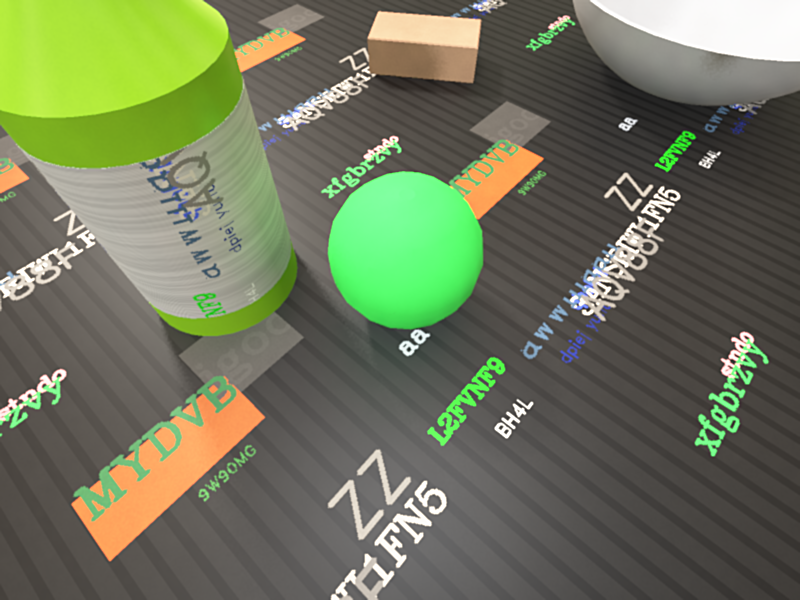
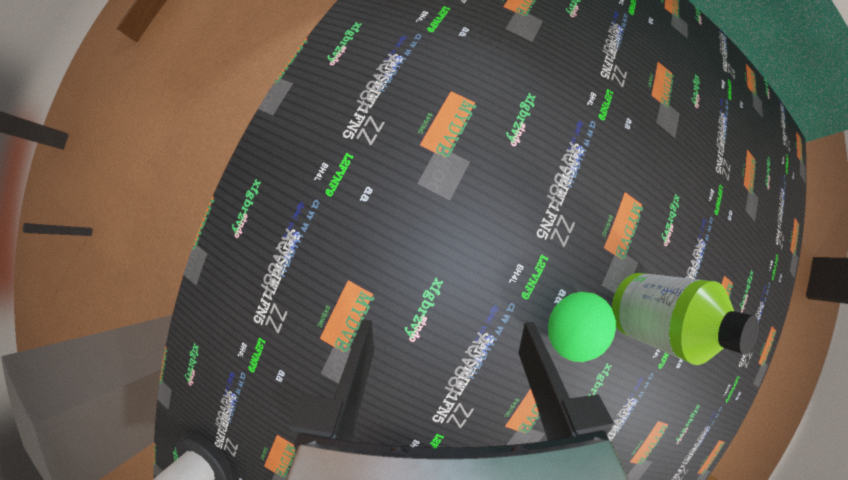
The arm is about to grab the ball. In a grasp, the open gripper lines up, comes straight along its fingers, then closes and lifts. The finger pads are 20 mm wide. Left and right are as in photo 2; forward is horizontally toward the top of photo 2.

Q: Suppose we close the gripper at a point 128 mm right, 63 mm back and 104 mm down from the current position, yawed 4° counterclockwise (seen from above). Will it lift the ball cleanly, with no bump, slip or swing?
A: No
